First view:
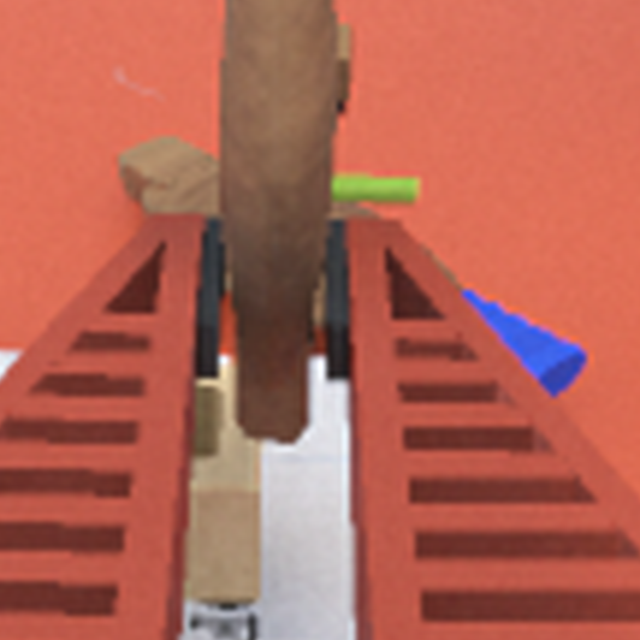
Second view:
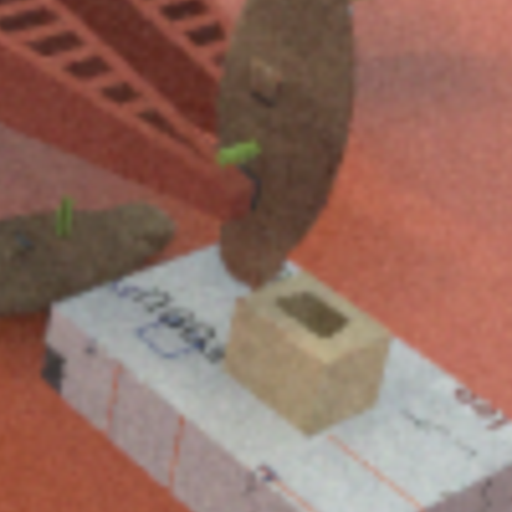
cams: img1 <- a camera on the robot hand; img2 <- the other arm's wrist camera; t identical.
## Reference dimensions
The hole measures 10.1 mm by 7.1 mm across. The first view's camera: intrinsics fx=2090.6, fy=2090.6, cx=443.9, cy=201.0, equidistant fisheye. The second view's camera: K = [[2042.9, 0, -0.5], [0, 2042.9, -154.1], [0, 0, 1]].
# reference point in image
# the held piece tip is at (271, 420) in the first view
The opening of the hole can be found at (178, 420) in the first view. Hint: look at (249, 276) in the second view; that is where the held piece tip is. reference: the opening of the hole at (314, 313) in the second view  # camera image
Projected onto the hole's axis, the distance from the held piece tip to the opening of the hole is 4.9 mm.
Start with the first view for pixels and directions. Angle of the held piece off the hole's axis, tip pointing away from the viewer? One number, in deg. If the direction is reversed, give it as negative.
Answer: 0.0
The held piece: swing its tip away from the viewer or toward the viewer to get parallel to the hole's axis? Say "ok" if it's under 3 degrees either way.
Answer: ok
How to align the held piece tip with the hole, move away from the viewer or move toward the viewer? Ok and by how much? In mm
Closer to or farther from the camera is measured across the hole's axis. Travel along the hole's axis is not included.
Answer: 6 mm away
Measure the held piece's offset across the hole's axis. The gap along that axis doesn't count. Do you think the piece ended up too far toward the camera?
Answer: Yes
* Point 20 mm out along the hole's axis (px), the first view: (175, 213)
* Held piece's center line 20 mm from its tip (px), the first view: (275, 203)
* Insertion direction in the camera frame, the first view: [-0.06, 0.85, 0.52]
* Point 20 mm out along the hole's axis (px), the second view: (340, 189)
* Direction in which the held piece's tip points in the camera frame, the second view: [-0.12, 0.92, 0.38]
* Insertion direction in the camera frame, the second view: [-0.12, 0.92, 0.38]
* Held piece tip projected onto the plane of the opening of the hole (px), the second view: (243, 306)
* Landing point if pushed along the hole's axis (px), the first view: (270, 468)
